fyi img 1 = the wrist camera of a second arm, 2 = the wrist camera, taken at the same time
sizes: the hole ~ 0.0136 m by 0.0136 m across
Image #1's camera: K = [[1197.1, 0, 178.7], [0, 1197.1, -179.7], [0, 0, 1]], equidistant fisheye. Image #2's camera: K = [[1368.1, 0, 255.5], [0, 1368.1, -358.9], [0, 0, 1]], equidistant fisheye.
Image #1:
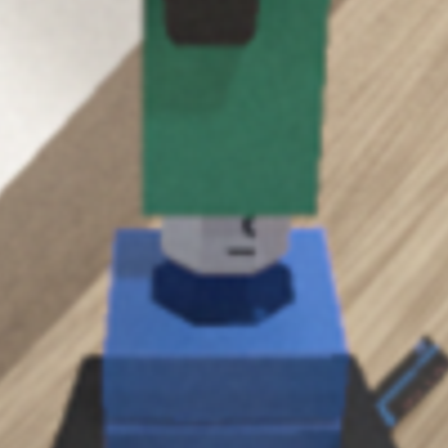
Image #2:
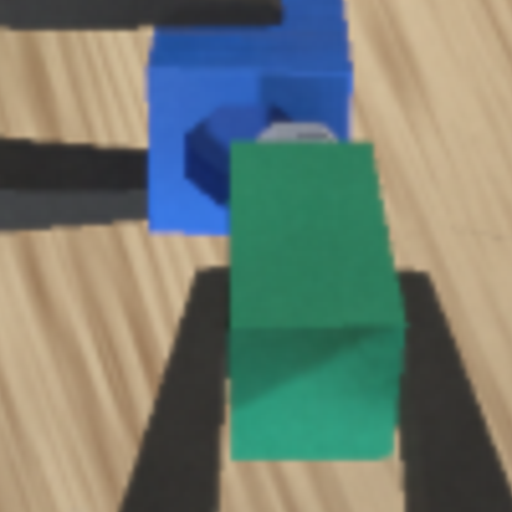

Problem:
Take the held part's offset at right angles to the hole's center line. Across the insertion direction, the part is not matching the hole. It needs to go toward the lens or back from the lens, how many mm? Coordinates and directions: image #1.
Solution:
Toward the lens, 5.1 mm.
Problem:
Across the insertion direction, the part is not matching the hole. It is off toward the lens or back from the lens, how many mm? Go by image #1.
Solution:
Back from the lens, 5.1 mm.
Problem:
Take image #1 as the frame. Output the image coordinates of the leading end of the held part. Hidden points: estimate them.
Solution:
(224, 242)
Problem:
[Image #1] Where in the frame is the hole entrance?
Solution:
(222, 285)
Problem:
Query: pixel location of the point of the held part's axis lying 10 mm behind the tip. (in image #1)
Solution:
(227, 152)
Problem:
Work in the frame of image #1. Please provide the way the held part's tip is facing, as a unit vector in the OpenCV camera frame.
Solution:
[-0.01, 0.98, 0.19]
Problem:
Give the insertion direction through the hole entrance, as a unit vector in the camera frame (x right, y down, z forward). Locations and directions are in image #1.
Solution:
[-0.01, 0.98, 0.22]
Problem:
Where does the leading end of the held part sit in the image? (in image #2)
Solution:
(295, 169)
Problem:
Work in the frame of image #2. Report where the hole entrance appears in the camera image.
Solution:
(248, 157)
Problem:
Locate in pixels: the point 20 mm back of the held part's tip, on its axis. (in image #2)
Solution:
(305, 281)
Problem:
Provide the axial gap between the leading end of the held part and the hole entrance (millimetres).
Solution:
1.7
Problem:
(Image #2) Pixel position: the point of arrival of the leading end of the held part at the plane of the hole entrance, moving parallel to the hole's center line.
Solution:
(295, 161)
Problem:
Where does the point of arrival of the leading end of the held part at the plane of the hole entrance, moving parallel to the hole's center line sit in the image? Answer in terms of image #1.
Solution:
(224, 256)
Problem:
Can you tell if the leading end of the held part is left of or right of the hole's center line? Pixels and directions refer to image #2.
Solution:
right
